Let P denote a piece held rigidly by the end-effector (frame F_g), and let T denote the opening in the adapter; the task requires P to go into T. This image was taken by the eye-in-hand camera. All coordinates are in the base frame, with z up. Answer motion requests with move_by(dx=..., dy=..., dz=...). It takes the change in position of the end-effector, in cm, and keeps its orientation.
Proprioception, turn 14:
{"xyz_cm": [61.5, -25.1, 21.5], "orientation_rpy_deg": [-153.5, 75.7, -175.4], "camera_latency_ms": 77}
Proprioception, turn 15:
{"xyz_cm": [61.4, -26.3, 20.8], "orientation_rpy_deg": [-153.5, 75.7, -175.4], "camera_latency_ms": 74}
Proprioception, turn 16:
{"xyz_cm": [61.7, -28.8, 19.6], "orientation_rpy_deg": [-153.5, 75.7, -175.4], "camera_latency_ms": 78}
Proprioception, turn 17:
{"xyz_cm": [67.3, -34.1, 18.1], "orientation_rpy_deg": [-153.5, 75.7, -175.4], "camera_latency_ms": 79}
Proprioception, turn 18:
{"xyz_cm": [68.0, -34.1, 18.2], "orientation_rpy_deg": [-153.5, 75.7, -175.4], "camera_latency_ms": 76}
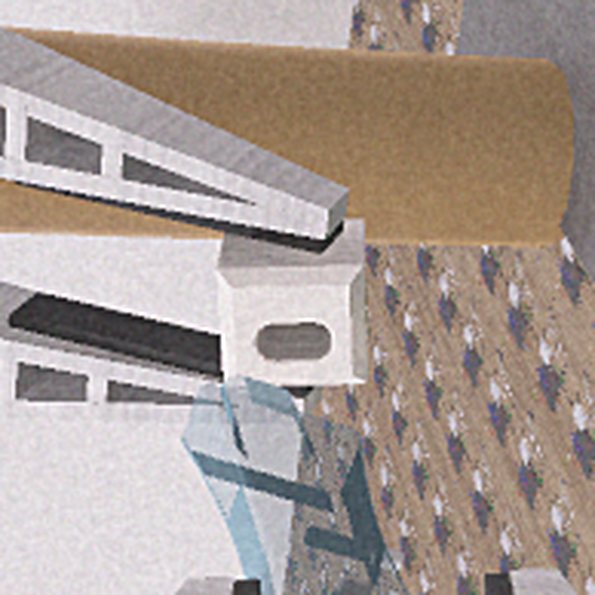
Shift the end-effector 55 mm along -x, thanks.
move_by(dx=-5.5, dy=0.0, dz=0.0)
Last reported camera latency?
76 ms
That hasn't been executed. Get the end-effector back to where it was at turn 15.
move_by(dx=-6.6, dy=7.8, dz=2.6)
